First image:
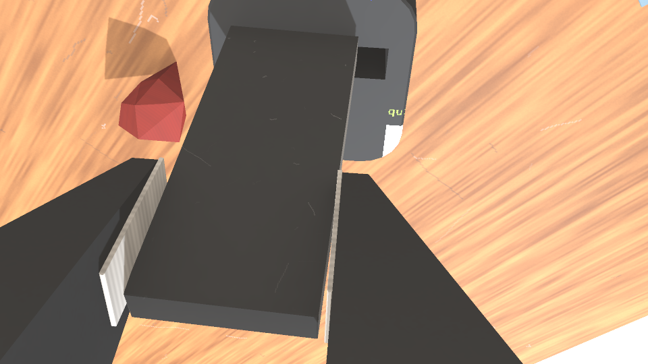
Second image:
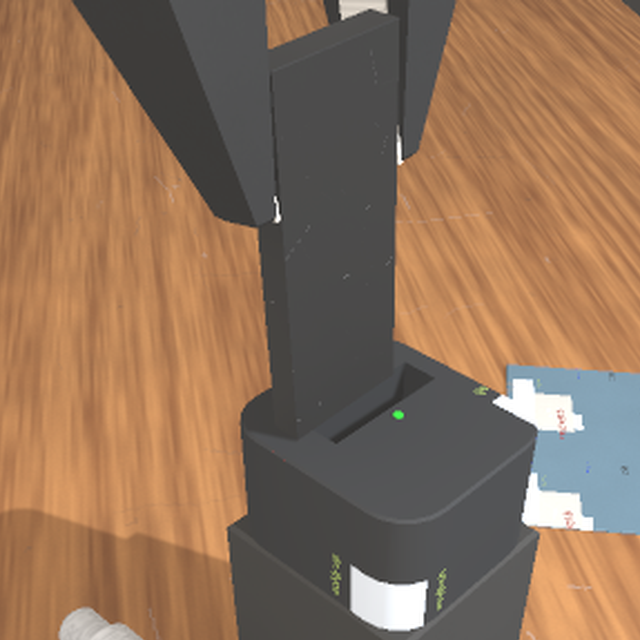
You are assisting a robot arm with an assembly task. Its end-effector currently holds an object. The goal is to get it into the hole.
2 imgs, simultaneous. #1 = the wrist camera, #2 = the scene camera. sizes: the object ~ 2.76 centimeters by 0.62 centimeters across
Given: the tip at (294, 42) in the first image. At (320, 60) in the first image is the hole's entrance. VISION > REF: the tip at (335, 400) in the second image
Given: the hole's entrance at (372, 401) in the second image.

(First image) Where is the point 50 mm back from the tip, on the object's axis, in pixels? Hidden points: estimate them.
(248, 215)

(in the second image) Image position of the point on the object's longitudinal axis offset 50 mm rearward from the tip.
(327, 160)

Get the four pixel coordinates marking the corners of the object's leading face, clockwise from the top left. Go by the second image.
(275, 427), (370, 363), (393, 375), (297, 441)

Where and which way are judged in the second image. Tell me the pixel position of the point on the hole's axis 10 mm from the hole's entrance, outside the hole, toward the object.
(373, 359)

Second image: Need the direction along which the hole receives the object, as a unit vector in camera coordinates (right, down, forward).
[-0.02, 0.71, 0.70]

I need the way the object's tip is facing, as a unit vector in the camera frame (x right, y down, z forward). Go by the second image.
[0.01, 0.69, 0.72]

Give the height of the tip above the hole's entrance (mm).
0.8 mm

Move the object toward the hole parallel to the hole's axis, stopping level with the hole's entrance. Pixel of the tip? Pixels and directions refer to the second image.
(335, 403)

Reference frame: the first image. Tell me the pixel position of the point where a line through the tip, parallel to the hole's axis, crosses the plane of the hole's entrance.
(294, 40)

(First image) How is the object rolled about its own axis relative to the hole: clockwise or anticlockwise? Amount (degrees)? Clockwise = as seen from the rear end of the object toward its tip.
0°

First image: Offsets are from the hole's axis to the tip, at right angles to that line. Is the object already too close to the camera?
Yes

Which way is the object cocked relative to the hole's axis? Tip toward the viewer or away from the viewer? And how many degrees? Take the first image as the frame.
toward, 1°

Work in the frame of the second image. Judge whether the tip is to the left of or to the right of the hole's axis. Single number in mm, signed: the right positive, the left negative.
-7.3
